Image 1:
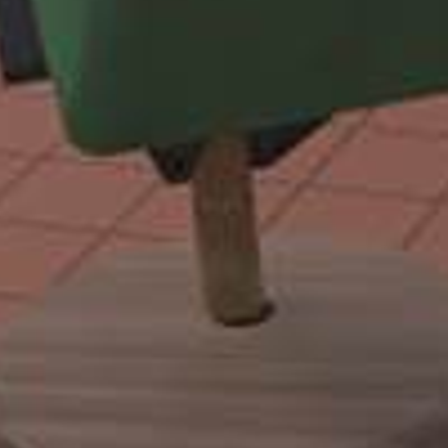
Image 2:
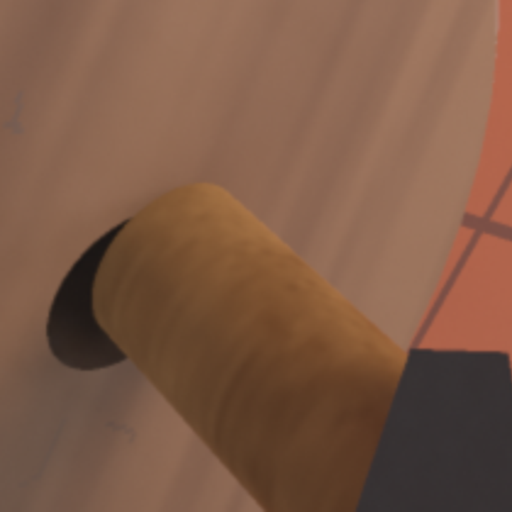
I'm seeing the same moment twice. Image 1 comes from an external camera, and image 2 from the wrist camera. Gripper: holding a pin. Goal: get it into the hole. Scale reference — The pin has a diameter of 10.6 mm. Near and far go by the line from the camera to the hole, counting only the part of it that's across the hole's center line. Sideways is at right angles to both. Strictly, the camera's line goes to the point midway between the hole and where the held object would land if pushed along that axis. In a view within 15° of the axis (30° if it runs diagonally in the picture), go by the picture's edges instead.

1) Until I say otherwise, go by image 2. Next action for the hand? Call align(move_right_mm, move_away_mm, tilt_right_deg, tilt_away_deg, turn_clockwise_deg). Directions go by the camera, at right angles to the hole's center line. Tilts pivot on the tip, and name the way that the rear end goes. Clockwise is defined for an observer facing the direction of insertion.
align(-2.7, -0.3, -1, 0, 0)
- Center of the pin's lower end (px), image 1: x=233, y=305
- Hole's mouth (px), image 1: x=243, y=312
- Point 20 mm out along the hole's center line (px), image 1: x=234, y=203
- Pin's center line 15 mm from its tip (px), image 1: x=225, y=223
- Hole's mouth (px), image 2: x=129, y=289
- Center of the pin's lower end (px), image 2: x=168, y=260
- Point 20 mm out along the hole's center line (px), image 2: x=308, y=495
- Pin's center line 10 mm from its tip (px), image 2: x=256, y=348
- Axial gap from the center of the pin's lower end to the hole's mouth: 0.3 mm
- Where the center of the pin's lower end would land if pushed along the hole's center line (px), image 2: x=166, y=257
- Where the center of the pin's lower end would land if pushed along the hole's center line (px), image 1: x=233, y=306
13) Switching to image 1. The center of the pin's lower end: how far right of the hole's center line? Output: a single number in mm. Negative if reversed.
-1.6
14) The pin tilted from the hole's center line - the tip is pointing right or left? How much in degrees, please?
1° right
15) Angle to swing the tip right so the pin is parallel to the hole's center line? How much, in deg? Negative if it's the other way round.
-1
